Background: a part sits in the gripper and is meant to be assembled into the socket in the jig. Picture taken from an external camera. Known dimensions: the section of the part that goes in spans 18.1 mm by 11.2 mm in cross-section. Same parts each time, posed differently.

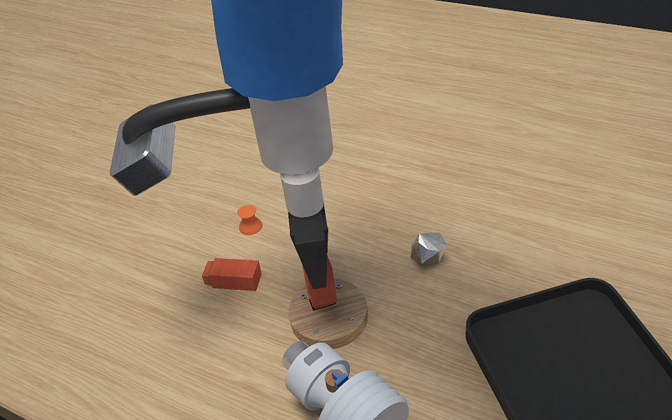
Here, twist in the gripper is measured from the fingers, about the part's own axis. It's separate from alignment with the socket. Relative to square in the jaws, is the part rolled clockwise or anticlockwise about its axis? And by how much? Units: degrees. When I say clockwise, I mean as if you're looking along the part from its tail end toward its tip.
10.2° anticlockwise
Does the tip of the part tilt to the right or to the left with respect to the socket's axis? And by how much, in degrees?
0.0°
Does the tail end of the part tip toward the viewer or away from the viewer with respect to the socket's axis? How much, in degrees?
0.0°

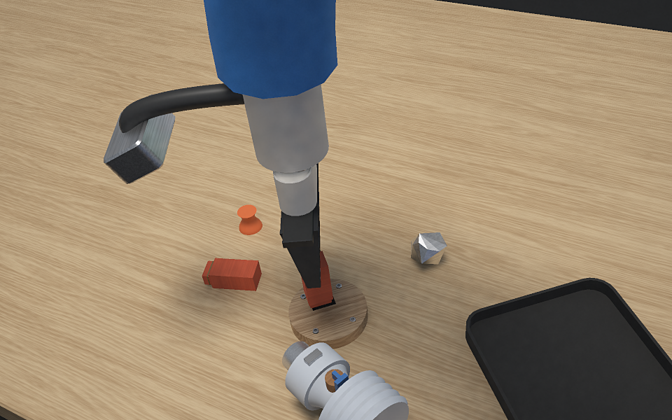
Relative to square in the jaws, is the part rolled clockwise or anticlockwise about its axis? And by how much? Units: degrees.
15.4° anticlockwise
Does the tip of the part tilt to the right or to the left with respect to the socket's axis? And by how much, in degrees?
0.0°
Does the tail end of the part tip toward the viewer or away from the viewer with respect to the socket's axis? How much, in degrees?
0.0°

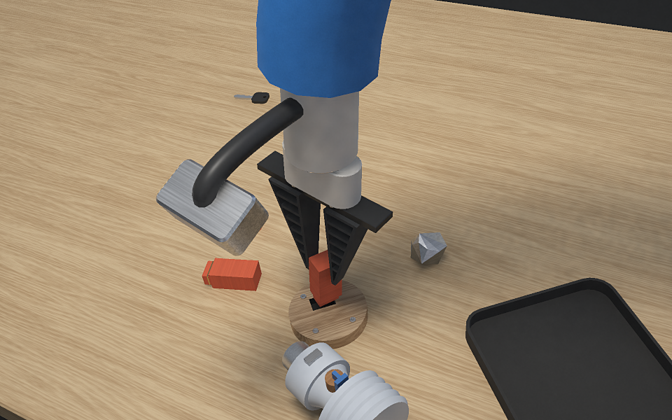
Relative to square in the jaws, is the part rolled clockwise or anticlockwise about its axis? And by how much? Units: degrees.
21.8° clockwise
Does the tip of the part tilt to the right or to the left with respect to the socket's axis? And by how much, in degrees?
4.9° left
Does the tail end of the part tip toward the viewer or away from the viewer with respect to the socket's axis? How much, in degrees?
1.7° toward

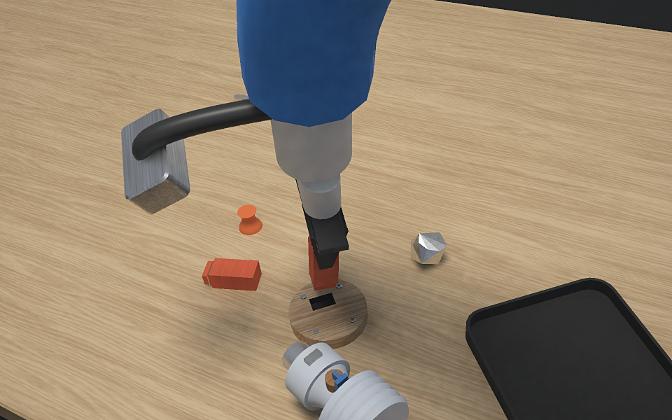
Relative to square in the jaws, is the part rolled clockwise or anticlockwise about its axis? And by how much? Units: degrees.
2.2° anticlockwise
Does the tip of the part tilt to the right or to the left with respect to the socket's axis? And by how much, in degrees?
6.2° left
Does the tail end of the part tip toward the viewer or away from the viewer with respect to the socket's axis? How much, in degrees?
2.9° away

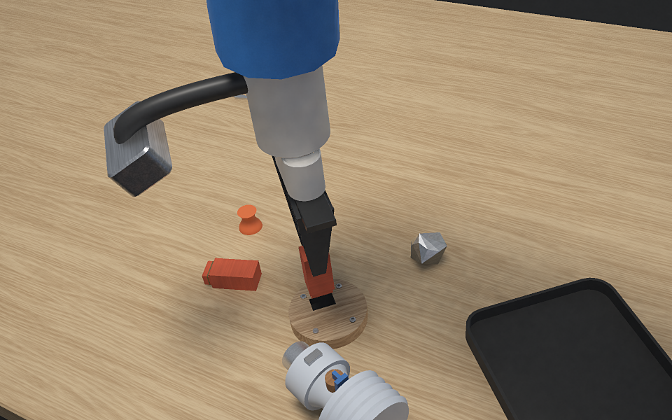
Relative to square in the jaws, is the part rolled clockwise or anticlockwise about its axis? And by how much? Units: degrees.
0.0°
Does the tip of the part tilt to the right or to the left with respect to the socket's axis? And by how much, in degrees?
0.0°
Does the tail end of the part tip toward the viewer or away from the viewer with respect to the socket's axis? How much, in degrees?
0.0°

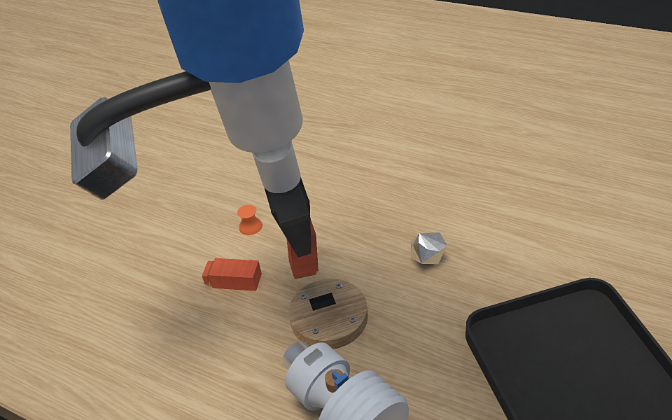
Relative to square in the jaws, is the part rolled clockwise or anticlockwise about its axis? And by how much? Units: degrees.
0.7° clockwise
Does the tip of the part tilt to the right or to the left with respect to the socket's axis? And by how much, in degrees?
4.0° left
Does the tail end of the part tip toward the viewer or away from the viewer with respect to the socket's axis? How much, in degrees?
0.8° away

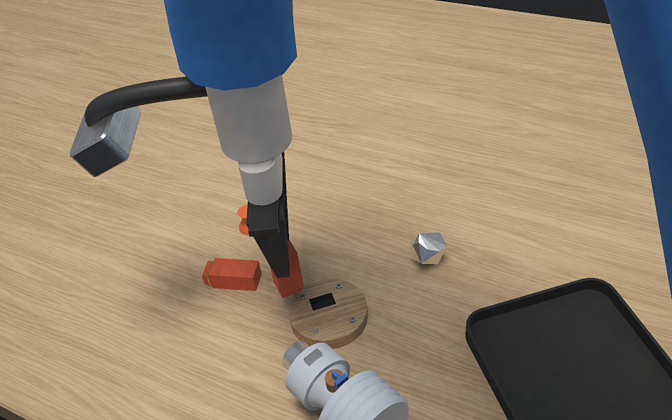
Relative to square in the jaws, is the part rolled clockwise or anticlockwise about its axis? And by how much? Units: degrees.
21.9° anticlockwise
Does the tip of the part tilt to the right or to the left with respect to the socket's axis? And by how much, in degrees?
0.0°
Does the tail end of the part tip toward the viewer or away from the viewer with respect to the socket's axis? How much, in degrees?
1.2° away

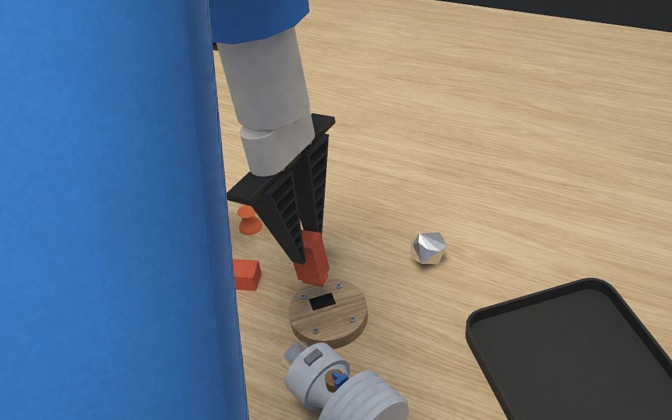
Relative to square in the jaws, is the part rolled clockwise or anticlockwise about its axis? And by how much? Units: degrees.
8.1° anticlockwise
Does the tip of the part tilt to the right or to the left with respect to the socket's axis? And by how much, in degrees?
3.8° right
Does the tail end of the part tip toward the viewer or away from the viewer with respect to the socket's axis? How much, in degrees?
1.4° away
